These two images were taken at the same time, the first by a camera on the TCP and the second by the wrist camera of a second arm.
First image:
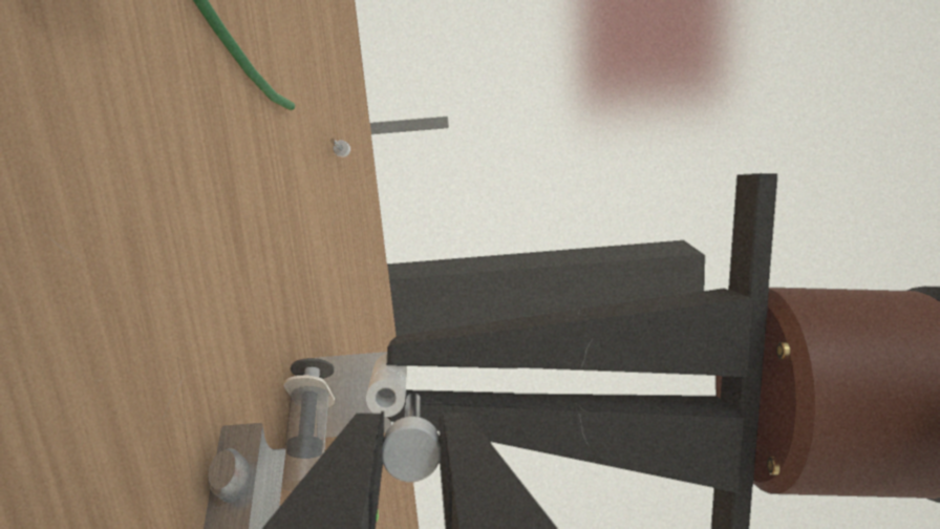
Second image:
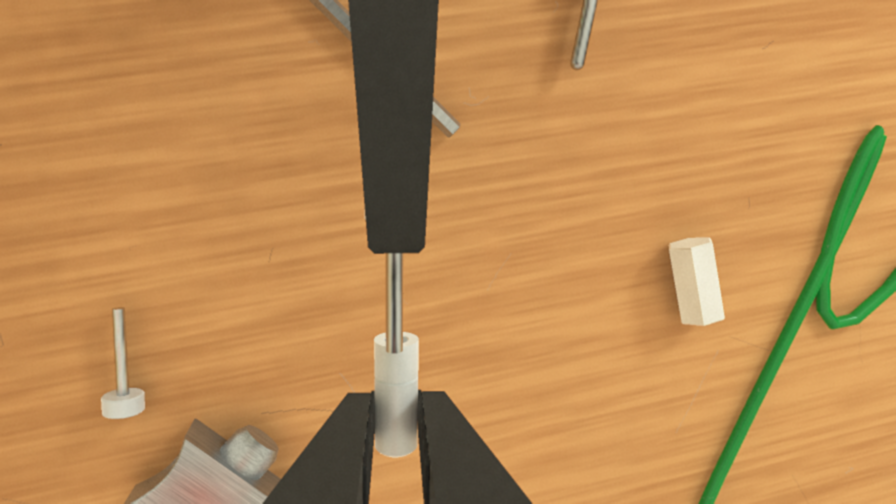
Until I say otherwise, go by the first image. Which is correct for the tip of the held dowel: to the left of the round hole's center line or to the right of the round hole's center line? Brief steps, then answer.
Leading end at (413, 399), round hole at (385, 398)
Gap along the axis ≈ 0.1 mm
Pushed straight in, it lands at (413, 399)
Its miss has a component of 27.7 px right
Scale that way ≈ 3.49 px/mm
Offset = 27.7 / 3.49 = 7.9 mm
Final answer: Right
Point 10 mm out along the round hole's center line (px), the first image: (383, 410)
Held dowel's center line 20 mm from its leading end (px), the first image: (412, 425)
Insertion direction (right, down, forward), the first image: [-0.08, -0.12, 0.99]
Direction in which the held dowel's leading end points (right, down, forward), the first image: [-0.08, -0.12, 0.99]
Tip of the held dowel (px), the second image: (394, 350)
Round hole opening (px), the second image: (396, 339)
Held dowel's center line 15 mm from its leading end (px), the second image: (394, 289)
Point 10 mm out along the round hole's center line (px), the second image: (396, 300)
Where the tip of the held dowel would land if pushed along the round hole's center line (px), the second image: (394, 350)
